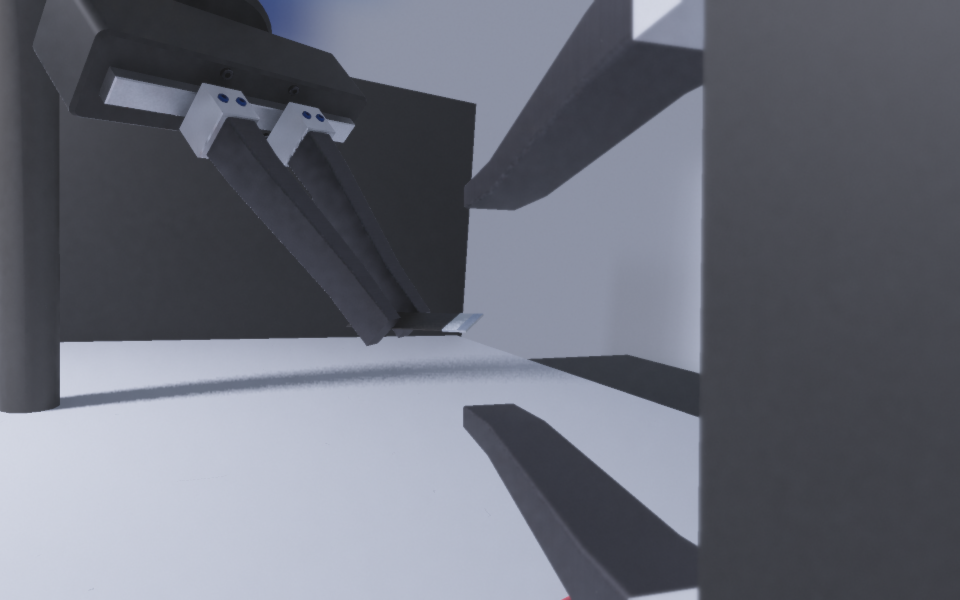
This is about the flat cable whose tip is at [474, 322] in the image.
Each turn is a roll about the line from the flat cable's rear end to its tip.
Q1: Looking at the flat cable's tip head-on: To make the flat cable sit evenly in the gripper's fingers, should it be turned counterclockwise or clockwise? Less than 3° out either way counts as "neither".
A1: clockwise

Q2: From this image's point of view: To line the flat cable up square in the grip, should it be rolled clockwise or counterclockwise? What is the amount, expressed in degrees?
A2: 19° clockwise

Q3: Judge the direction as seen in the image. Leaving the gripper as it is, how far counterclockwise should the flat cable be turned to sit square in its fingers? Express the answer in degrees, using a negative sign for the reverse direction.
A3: -19
